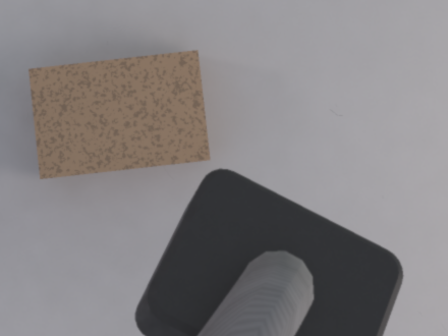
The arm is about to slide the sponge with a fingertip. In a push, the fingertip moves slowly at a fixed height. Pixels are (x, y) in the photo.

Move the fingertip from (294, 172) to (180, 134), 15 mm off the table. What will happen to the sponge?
It slides along with almost no turn.
